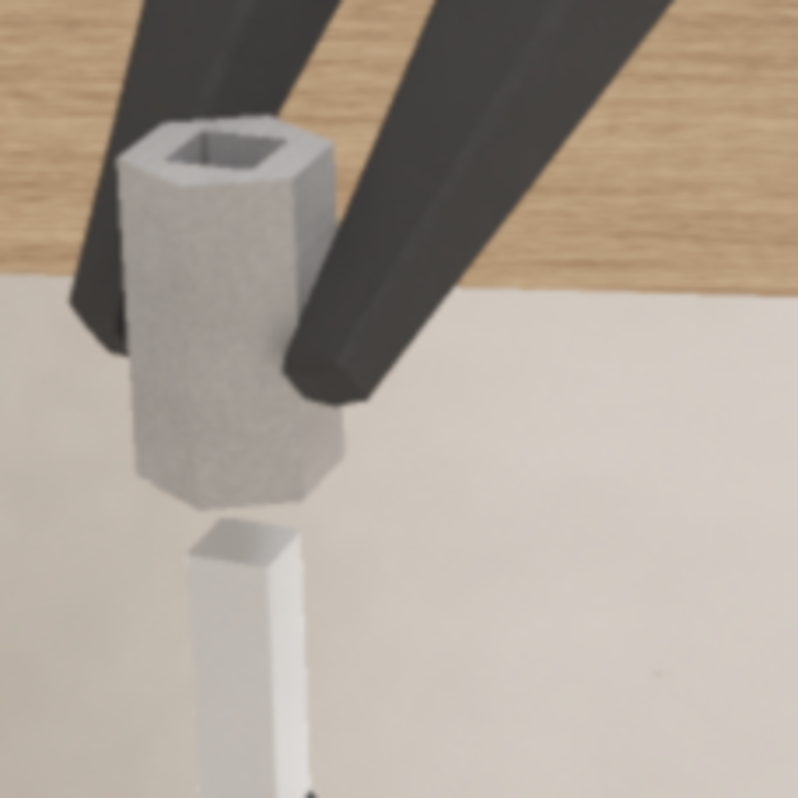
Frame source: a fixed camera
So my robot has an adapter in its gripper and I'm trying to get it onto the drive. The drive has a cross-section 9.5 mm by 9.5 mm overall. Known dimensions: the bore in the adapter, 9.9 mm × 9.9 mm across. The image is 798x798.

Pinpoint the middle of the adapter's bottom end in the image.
(240, 468)
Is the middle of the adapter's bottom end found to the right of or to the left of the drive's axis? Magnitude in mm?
0.1 mm left
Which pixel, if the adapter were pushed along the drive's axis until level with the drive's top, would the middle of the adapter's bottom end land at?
(243, 542)
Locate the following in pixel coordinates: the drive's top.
(244, 541)
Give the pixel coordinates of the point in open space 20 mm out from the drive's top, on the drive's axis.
(237, 370)
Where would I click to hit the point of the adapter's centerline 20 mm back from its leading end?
(232, 293)
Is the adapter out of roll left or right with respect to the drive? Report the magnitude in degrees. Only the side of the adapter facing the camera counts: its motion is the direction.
0°
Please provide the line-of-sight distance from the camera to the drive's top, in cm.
35.7 cm
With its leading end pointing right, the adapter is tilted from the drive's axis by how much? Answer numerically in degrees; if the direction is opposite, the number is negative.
0
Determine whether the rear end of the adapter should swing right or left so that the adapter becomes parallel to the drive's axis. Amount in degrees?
0°
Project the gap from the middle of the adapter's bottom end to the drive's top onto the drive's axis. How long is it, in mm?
8.7 mm
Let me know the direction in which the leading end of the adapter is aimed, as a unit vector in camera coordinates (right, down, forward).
[0.01, 0.93, 0.36]
